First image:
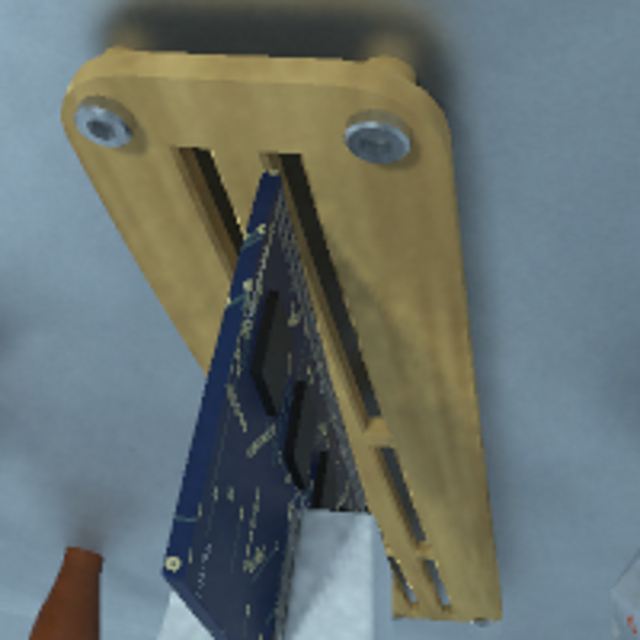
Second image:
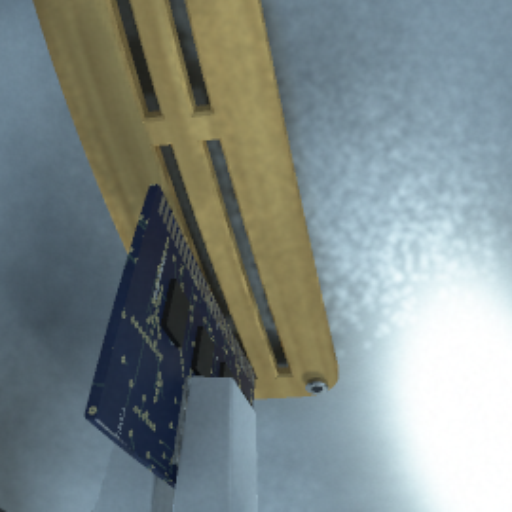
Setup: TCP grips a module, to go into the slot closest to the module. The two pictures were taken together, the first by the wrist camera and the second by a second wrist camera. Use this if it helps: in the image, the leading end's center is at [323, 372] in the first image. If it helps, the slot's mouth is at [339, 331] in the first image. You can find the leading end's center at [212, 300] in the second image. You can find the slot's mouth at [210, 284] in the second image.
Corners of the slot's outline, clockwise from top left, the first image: [264, 155], [298, 157], [387, 435], [366, 434]
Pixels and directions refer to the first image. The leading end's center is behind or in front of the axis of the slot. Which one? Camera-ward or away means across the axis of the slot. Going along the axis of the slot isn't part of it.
Behind
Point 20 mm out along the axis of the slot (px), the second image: [195, 365]
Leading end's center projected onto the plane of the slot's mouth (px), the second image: [215, 282]
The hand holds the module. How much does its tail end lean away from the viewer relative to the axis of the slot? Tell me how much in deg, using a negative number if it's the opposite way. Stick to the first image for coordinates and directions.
-9
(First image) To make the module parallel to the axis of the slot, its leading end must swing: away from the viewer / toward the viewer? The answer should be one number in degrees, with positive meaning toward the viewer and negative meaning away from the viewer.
+9
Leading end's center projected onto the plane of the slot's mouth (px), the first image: [330, 333]
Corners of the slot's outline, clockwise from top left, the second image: [153, 147], [170, 146], [255, 377], [242, 378]
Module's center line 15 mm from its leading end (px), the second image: [201, 369]
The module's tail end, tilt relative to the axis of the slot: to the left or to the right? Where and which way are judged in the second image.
Right
